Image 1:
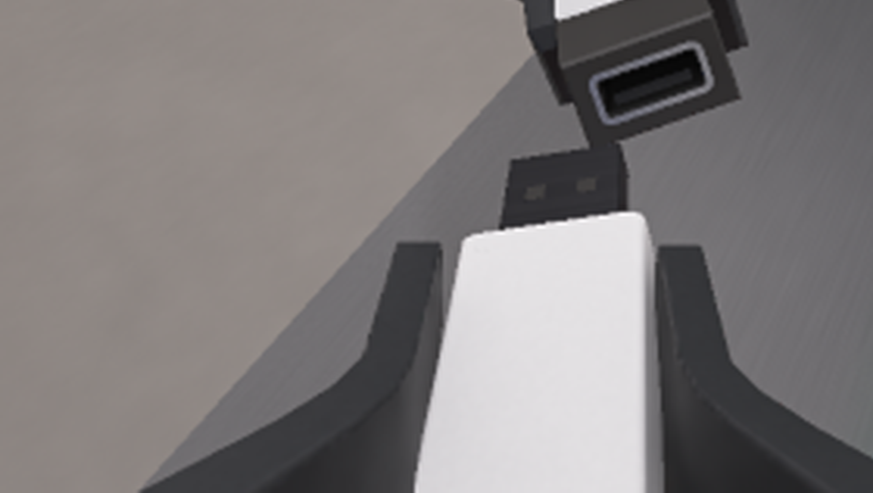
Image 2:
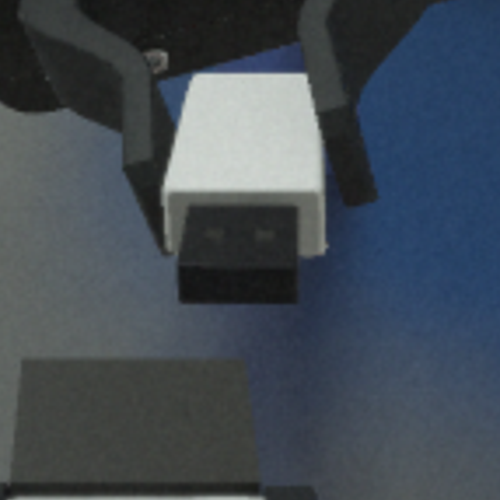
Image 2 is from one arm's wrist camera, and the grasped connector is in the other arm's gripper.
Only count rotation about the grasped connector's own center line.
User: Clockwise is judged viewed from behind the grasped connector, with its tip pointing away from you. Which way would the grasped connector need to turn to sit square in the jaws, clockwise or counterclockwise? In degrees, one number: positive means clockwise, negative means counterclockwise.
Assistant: 14
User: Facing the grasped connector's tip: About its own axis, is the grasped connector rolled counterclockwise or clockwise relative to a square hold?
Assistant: clockwise
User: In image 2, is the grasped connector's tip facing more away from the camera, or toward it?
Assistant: toward
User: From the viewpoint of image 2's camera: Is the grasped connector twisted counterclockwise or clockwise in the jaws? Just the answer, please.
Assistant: clockwise
